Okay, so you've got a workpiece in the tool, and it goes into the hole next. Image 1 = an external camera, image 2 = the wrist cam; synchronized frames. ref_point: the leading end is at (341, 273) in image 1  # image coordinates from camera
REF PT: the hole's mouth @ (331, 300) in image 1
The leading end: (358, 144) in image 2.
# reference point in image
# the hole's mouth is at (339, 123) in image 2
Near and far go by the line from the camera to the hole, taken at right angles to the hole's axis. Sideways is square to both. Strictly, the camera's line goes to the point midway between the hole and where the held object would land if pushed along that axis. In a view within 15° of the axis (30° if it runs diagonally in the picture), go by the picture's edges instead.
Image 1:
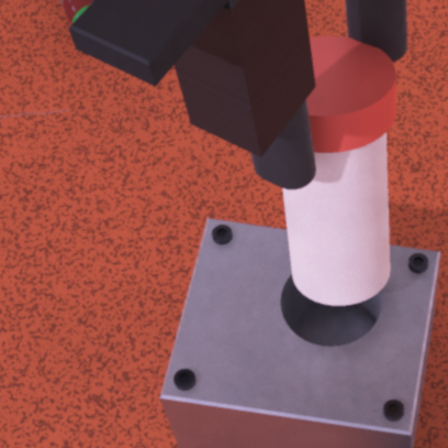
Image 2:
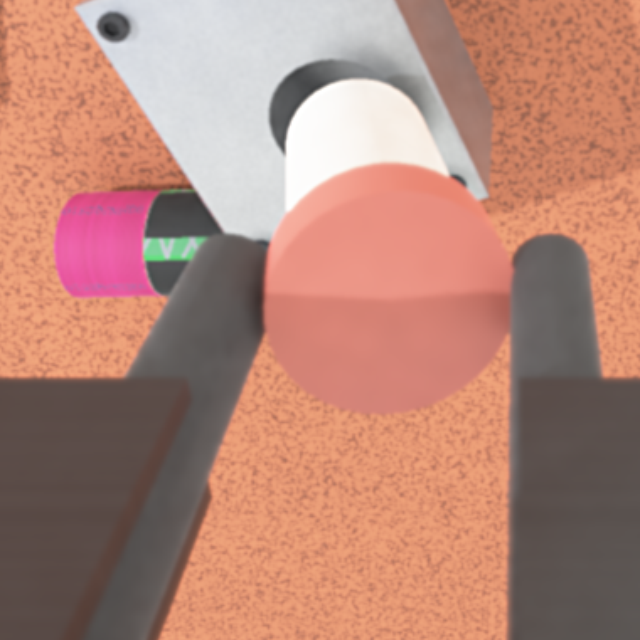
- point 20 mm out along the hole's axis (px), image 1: (329, 263)
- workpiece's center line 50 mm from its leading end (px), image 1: (330, 119)
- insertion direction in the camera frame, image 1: [-0.05, 0.46, 0.89]
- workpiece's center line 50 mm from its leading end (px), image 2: (384, 263)
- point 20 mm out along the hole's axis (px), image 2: (319, 177)
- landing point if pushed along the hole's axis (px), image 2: (364, 124)
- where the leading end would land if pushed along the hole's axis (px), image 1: (342, 287)
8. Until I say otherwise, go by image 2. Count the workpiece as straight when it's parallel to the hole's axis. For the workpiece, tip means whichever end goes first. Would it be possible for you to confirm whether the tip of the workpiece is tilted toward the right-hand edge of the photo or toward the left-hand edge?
It is tilted toward the left-hand edge.
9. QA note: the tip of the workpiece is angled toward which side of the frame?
Left
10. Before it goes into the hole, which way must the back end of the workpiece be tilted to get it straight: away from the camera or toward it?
The back end must be tilted 14° away from the camera.
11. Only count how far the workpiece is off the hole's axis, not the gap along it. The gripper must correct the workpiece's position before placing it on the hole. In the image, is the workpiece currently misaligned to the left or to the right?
To the right
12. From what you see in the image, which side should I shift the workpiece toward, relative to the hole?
The left
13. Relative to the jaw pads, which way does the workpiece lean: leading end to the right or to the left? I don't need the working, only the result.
left
